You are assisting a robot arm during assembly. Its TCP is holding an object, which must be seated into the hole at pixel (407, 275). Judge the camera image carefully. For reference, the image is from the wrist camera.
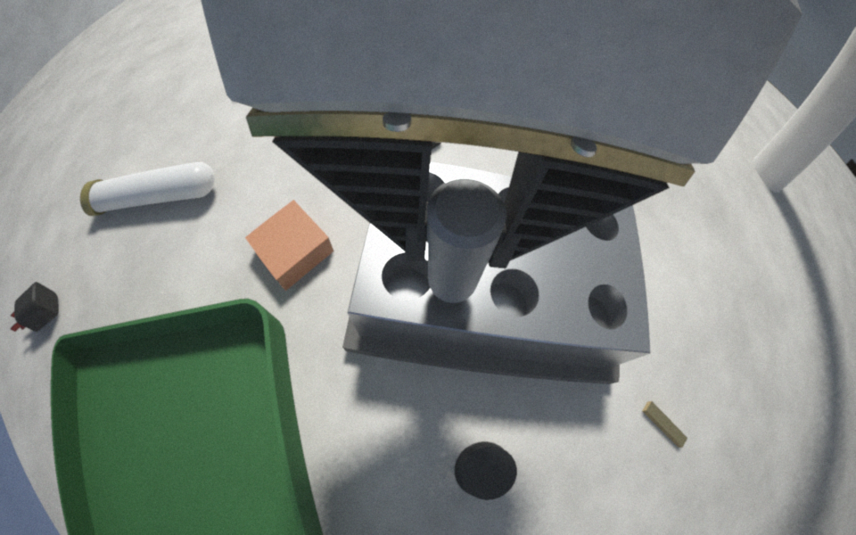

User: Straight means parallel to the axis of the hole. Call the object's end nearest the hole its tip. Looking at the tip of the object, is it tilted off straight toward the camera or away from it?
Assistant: Away
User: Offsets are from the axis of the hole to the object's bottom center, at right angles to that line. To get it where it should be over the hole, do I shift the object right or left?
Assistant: left
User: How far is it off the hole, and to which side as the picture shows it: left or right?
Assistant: 18 mm to the right
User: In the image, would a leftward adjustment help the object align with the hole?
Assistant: Yes
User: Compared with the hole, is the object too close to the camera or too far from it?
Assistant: Too close
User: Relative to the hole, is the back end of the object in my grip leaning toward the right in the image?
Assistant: No
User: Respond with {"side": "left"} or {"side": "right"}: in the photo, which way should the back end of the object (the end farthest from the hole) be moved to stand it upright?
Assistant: {"side": "right"}
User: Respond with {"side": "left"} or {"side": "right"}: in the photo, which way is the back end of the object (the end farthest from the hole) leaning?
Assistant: {"side": "left"}
